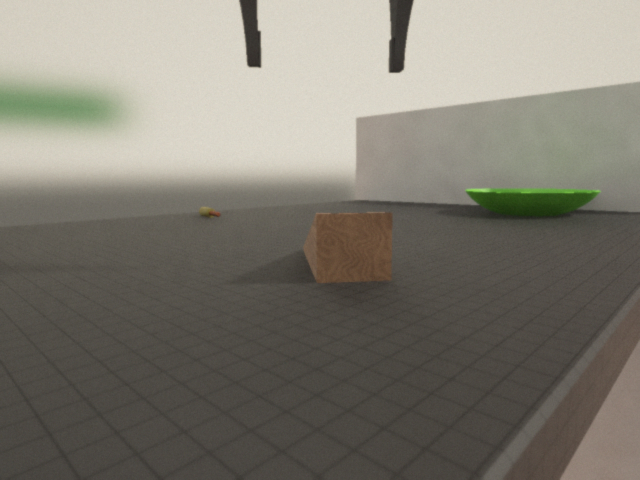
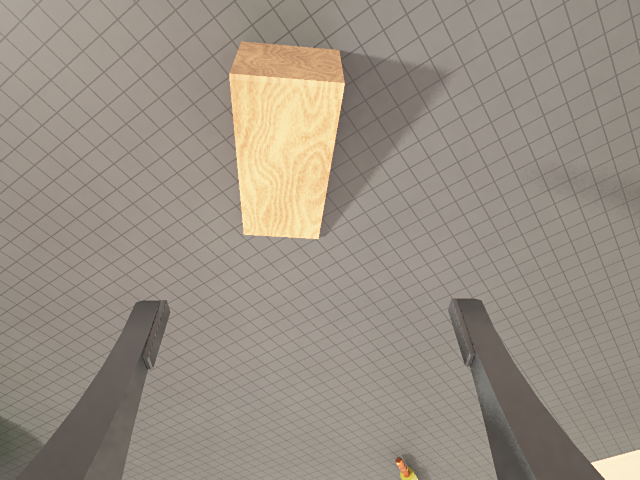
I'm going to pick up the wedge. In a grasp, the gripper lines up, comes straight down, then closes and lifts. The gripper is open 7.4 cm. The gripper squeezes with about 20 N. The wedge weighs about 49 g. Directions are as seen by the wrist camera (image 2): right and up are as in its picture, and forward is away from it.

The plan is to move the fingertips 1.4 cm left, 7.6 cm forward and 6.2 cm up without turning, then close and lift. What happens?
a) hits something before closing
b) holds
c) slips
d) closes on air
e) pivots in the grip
b

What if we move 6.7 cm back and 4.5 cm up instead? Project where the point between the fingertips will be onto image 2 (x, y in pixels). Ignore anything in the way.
(297, 2)

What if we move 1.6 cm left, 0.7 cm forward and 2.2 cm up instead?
(253, 222)
